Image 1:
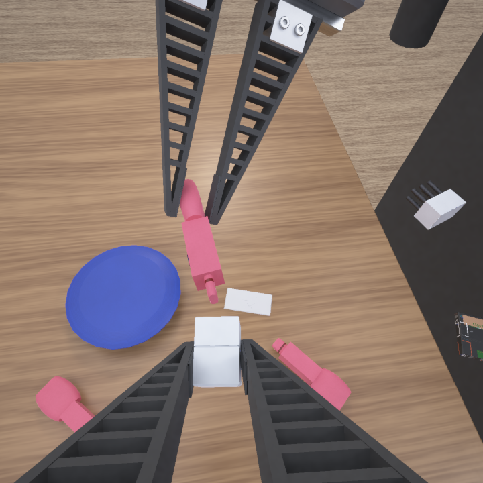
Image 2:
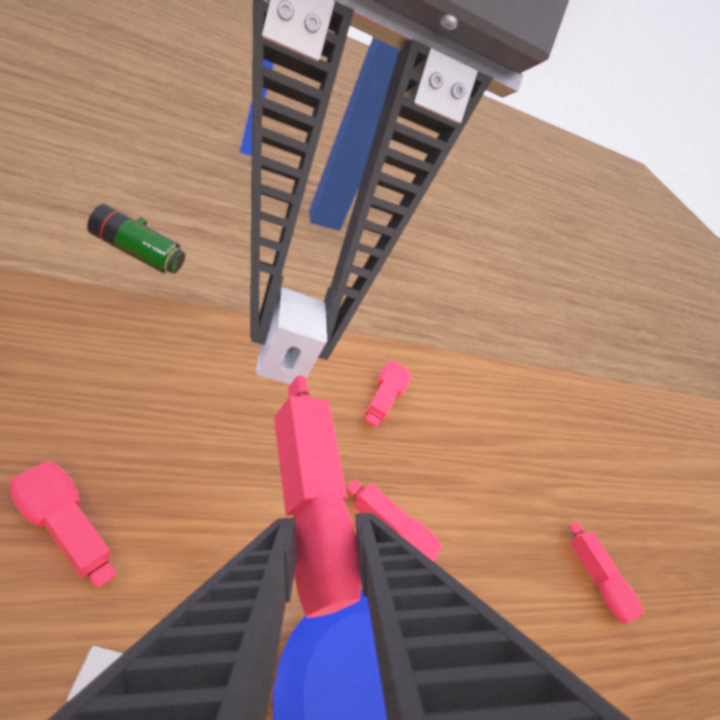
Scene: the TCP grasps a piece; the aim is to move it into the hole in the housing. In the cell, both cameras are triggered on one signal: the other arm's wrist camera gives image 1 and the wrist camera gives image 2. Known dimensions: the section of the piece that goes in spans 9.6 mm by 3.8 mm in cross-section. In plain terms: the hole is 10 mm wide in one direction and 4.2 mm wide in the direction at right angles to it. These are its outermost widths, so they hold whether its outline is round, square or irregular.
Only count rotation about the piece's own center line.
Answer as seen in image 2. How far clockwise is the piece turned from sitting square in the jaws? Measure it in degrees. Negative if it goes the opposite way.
+28

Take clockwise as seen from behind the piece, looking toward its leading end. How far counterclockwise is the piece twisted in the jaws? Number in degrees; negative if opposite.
-28

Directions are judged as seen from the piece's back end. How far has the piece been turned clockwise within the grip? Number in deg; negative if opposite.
+28

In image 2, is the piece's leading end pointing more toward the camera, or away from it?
Away
